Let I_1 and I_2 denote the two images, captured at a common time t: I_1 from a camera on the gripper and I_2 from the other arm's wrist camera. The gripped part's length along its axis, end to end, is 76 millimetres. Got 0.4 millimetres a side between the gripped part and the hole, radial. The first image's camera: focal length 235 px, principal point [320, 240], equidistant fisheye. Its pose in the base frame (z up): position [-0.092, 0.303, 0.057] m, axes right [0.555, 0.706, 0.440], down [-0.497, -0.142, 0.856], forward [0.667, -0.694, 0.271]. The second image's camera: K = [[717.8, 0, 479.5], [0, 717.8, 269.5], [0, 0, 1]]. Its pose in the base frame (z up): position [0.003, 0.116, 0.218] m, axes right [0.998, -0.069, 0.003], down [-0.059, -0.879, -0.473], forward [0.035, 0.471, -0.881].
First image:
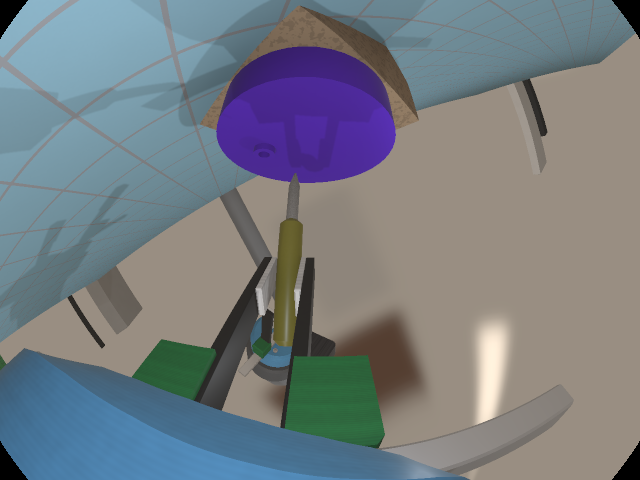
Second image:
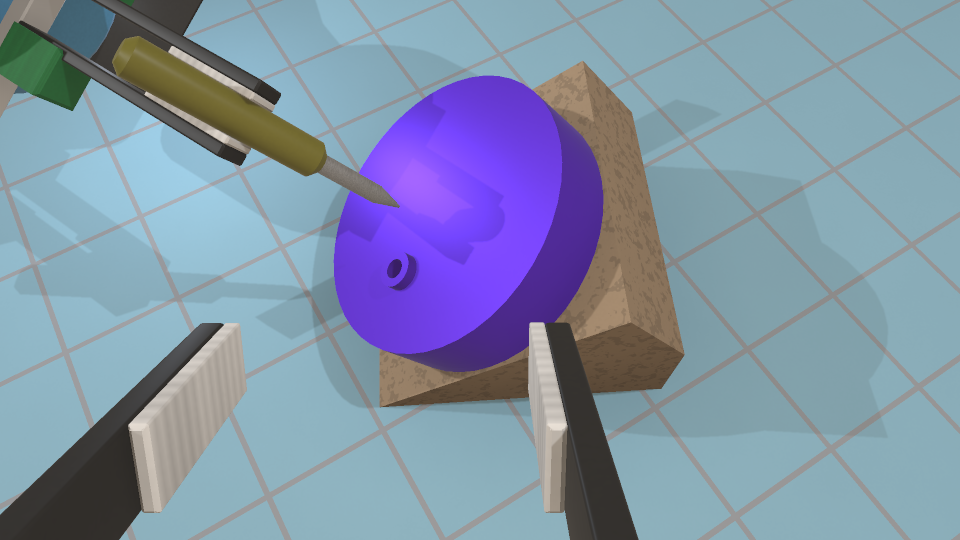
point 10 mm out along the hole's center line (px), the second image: [368, 256]
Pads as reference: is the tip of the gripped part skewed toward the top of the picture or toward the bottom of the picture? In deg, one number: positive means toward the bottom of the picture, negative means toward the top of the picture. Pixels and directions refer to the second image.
-1
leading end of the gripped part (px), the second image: [399, 206]
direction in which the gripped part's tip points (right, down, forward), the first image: [0.01, -0.93, 0.37]
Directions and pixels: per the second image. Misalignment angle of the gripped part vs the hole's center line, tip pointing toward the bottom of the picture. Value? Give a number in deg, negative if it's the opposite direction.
0
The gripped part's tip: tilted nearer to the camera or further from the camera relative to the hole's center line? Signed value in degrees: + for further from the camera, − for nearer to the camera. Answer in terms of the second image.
-10
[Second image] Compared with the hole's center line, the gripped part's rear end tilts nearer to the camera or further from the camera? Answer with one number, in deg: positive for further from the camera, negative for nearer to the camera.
10
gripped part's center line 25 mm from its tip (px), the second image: [321, 163]
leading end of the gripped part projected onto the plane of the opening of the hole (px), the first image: [296, 154]
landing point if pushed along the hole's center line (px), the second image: [425, 221]
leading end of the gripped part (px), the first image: [295, 173]
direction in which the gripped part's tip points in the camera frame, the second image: [0.72, 0.38, 0.58]
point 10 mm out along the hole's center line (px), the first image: [262, 172]
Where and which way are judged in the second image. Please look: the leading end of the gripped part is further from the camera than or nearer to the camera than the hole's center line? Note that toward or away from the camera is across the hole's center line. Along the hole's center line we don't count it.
nearer
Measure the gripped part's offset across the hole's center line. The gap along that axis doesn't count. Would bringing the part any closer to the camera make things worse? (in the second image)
Yes
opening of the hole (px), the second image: [394, 268]
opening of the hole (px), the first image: [264, 154]
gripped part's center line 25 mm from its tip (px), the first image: [291, 220]
